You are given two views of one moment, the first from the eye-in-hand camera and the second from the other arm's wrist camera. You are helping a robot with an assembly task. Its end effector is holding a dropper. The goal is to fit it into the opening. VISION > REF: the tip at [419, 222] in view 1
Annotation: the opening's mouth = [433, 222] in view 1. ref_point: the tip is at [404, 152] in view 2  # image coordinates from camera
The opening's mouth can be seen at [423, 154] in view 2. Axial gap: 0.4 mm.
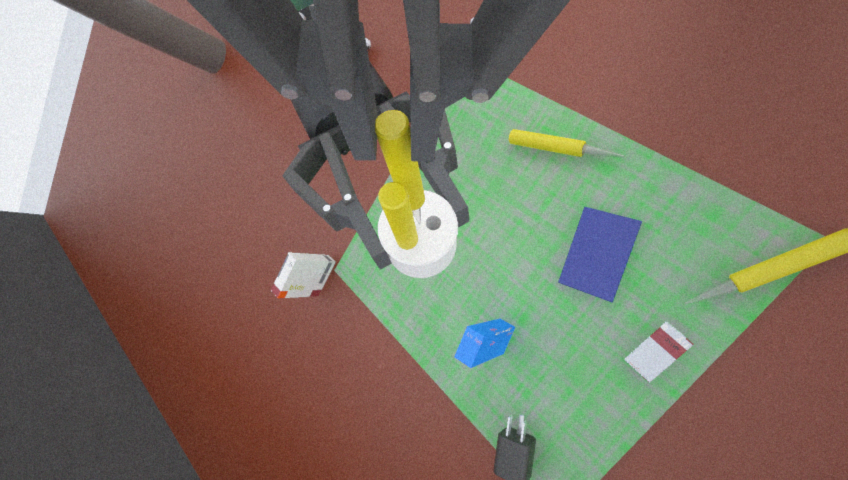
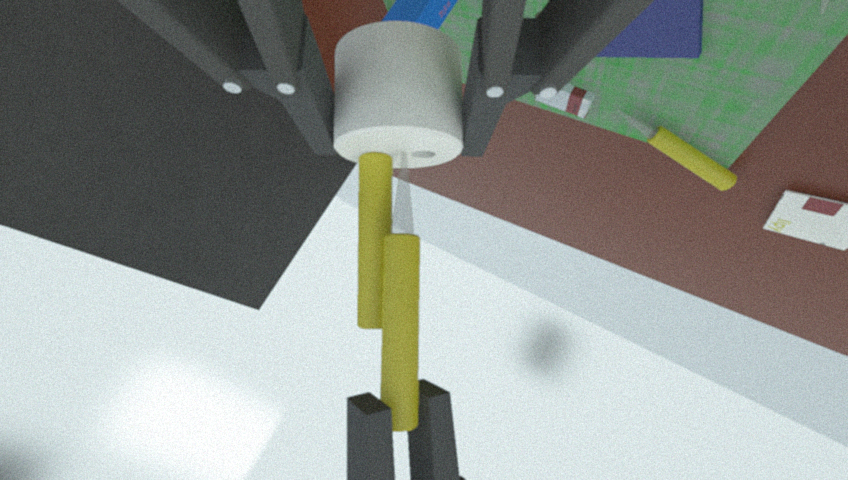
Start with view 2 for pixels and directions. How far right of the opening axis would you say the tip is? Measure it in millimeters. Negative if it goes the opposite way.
-7.4

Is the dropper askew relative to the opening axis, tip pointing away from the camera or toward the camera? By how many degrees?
Away, 3°

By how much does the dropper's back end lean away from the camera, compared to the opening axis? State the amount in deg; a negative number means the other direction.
-3

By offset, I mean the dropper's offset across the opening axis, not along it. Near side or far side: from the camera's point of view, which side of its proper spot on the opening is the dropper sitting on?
Near side

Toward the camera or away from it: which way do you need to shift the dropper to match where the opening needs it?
Away
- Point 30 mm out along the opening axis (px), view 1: [431, 203]
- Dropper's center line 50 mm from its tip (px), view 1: [408, 184]
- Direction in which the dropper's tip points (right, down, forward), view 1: [0.10, 0.34, 0.94]
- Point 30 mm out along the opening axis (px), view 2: [423, 230]
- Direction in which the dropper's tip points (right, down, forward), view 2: [0.01, -0.99, 0.14]
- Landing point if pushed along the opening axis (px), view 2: [404, 151]
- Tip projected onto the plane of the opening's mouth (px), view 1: [419, 222]

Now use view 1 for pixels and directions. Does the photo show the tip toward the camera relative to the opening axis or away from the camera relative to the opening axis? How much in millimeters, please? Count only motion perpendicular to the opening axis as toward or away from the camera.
Away, 1.3 mm
